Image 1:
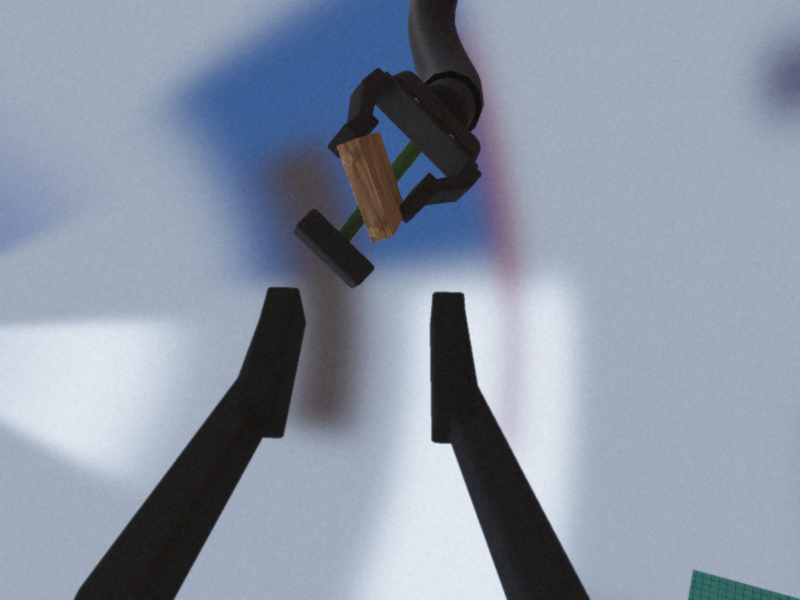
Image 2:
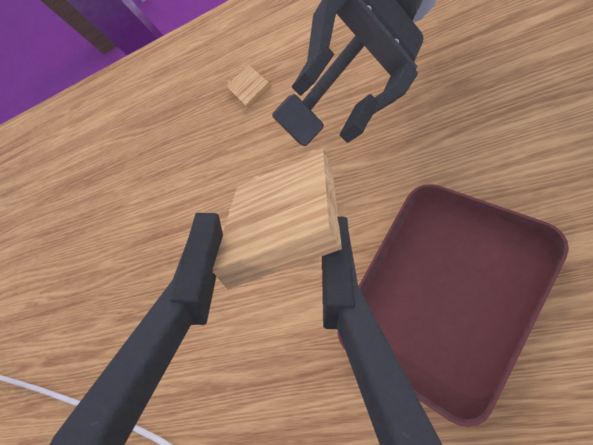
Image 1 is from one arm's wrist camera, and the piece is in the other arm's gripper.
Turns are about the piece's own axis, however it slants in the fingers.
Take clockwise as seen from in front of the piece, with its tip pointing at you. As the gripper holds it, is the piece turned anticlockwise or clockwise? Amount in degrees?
28° clockwise
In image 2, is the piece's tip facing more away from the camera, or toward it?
away
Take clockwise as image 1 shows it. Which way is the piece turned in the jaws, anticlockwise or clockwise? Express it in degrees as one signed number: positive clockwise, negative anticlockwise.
+28
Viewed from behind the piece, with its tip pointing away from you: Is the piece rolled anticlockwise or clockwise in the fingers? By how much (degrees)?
28° anticlockwise
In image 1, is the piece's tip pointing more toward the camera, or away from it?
toward
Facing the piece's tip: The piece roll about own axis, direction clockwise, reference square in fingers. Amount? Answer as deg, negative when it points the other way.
+28
